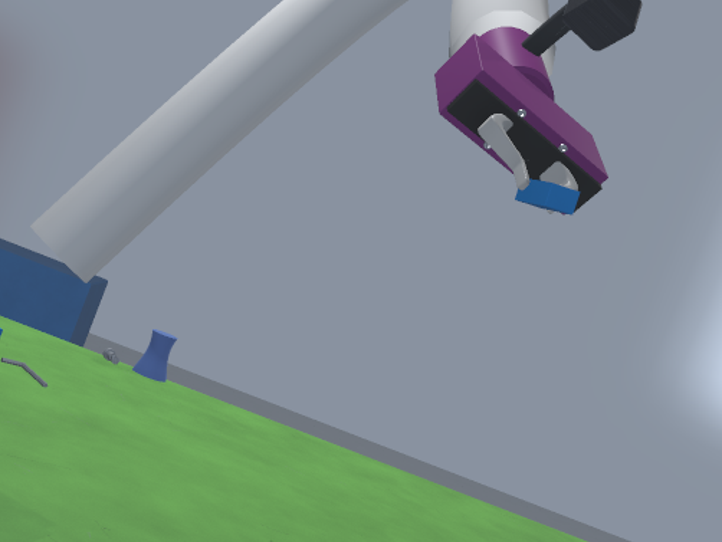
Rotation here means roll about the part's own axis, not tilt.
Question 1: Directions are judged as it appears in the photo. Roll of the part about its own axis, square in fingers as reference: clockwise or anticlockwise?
anticlockwise

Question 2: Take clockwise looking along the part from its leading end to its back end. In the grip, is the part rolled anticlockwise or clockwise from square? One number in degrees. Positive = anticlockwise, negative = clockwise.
18.6

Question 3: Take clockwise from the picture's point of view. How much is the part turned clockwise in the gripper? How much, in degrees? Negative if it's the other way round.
-18.6

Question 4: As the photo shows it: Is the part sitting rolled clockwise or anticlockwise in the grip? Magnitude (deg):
18.6 degrees anticlockwise
